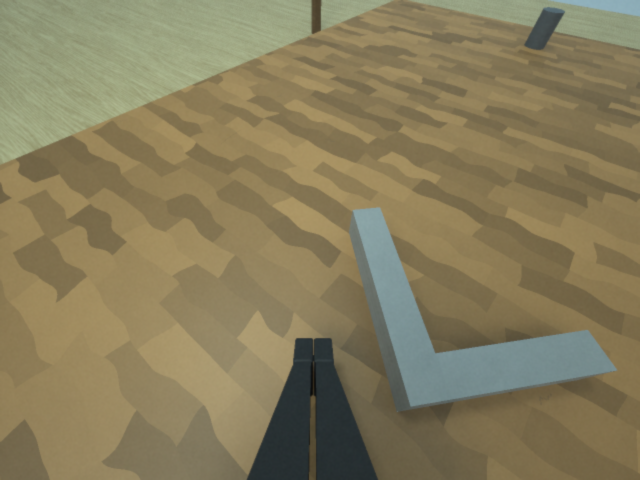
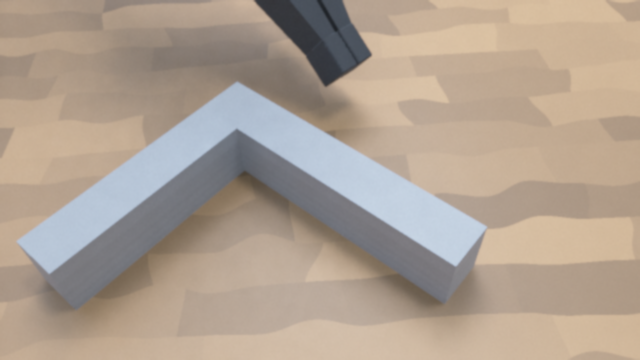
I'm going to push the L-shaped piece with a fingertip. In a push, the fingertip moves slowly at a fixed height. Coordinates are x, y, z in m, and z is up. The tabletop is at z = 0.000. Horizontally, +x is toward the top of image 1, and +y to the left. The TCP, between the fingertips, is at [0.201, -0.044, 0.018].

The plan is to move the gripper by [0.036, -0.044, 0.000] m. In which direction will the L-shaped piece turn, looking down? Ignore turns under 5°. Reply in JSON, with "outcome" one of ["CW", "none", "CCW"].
{"outcome": "CW"}

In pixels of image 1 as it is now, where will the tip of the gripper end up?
[396, 284]

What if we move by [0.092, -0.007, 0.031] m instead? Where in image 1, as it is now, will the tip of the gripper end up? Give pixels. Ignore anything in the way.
[329, 167]

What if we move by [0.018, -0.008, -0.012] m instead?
[329, 323]

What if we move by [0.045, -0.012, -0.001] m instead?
[336, 269]

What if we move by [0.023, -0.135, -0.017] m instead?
[555, 320]

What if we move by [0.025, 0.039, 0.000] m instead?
[236, 301]
